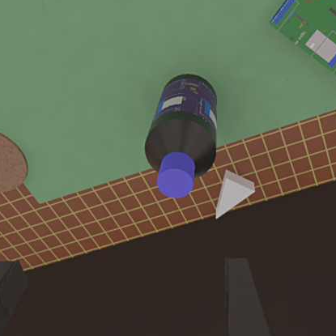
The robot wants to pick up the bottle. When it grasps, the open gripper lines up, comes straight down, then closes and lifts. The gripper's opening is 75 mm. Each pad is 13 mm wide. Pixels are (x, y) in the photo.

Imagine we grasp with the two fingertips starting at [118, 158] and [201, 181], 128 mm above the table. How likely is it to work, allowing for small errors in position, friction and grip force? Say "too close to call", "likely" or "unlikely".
too close to call
